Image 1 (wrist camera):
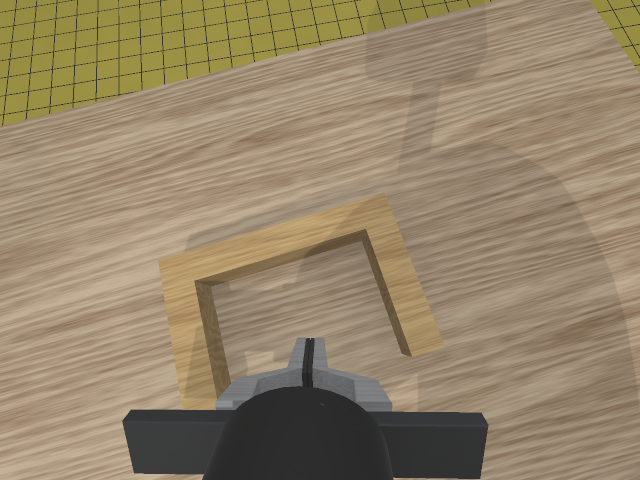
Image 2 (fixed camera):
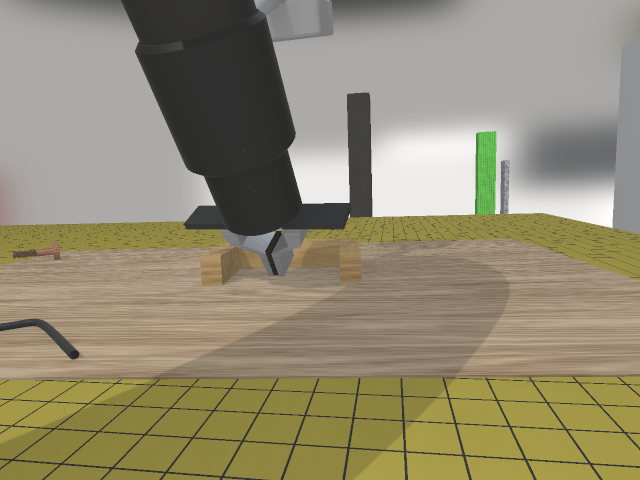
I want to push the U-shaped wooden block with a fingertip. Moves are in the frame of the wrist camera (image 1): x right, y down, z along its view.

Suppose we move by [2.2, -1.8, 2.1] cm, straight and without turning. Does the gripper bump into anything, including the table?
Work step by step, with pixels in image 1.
Path of the gripper's tip: [311, 359] to [352, 312]
Height above the table: 1.2 cm to -0.4 cm
After 1.3 cm, a finger hits the table at [316, 360].
Answer: Yes

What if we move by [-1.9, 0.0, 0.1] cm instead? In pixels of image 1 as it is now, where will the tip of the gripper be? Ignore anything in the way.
[271, 358]
